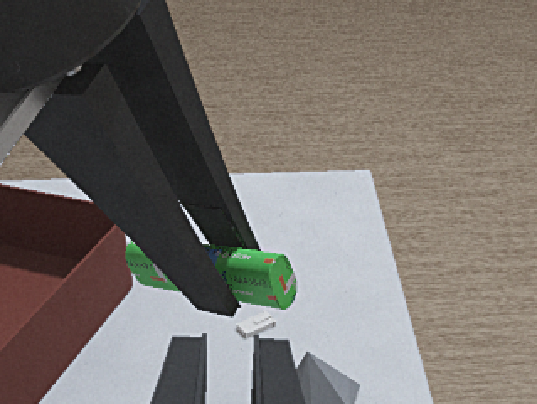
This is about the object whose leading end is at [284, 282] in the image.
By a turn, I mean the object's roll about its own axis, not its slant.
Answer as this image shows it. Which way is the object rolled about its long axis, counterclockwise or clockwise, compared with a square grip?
Clockwise
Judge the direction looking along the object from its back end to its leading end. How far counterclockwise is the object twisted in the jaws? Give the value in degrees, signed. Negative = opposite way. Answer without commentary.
8
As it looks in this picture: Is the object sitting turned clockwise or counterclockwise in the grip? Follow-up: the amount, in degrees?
8° clockwise
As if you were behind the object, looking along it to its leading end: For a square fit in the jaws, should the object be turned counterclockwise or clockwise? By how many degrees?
8° clockwise
